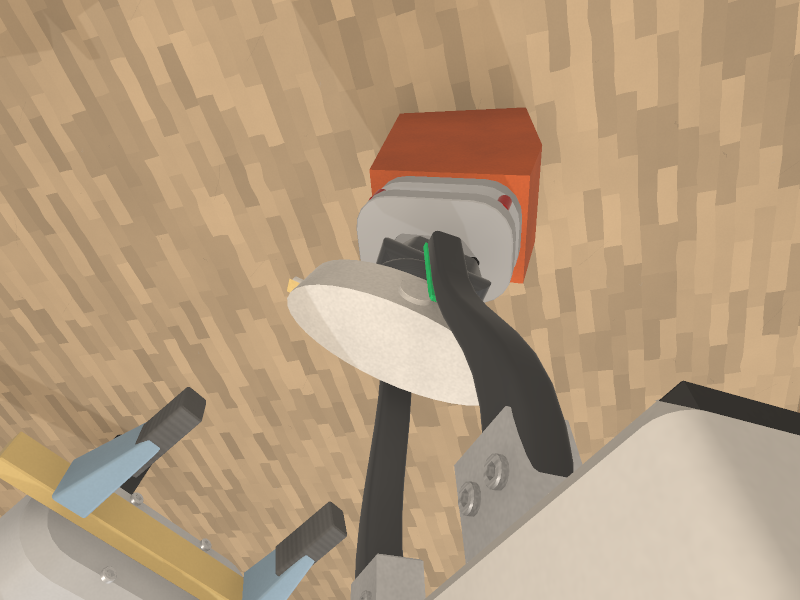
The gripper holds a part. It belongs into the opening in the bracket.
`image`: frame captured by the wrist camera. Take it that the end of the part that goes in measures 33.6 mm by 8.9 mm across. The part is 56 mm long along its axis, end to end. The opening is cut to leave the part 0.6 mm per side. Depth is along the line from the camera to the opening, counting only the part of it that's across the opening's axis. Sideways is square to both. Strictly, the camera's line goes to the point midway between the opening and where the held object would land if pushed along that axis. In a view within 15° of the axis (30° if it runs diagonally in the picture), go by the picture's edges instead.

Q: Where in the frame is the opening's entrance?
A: [430, 249]
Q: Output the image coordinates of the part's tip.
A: [443, 258]
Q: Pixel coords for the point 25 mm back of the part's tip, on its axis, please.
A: [424, 290]
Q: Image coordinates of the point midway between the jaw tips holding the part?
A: [417, 286]
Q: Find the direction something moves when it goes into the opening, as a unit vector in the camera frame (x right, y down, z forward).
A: [0.33, -0.52, 0.79]
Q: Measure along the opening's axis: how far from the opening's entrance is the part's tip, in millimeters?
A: 6.5 mm
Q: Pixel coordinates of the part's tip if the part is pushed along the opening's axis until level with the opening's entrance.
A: [448, 249]
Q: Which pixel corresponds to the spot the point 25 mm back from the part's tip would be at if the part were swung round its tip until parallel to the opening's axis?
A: [420, 295]
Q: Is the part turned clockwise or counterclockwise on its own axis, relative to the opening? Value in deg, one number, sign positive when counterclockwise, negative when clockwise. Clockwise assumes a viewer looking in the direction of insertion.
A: -21
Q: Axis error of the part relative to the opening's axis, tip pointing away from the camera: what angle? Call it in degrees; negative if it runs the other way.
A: 5
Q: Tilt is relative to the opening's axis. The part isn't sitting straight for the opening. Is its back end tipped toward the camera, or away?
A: Toward
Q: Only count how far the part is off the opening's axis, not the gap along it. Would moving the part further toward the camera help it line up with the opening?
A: No
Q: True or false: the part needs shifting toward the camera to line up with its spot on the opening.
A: False
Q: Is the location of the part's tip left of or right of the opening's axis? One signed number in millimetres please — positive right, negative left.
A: 5.3
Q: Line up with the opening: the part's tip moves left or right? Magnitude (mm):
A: 5.3 mm left
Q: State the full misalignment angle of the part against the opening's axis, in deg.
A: 5
